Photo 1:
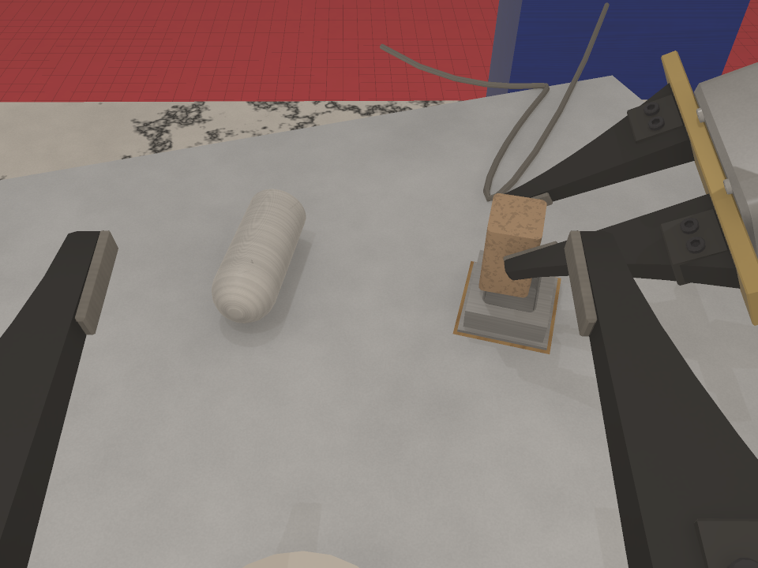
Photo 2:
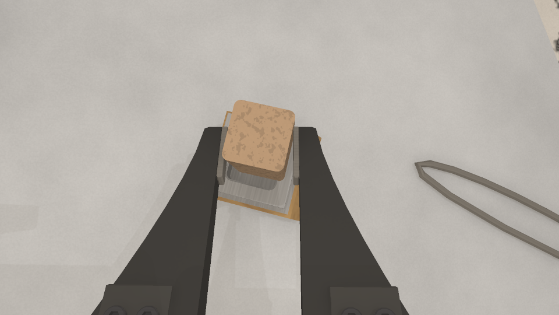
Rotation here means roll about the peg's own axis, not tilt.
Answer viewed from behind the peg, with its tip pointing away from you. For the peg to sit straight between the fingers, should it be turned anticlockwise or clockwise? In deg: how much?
anticlockwise, 13°
